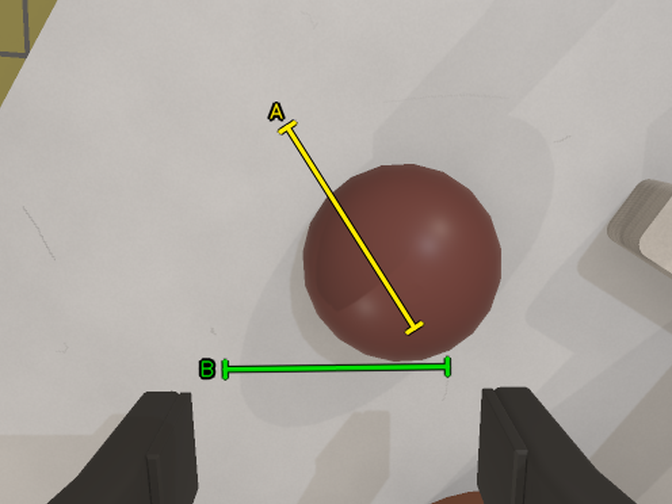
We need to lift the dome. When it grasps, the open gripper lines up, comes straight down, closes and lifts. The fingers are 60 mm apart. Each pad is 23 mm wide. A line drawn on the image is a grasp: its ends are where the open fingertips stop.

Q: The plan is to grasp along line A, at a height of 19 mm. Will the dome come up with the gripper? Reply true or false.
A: false
